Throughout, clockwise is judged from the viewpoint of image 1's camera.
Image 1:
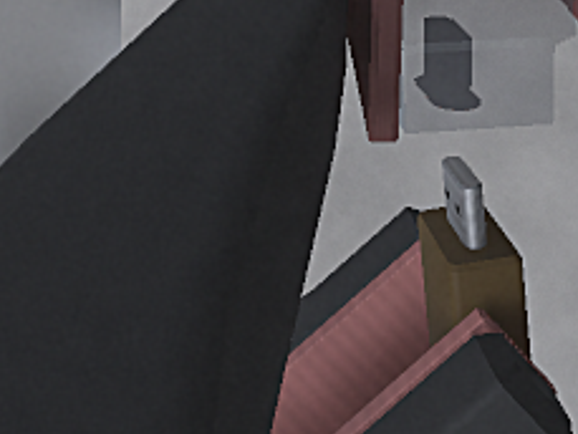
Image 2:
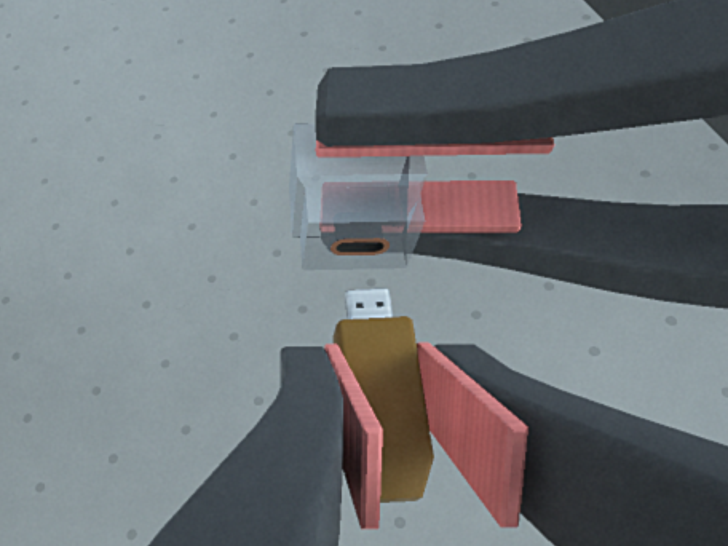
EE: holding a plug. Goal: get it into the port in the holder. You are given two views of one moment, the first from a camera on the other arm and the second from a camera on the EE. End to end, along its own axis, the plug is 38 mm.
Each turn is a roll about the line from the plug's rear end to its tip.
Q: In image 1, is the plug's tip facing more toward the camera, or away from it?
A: toward
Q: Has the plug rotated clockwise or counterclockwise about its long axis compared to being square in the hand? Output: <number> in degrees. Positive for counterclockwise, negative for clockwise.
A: 0
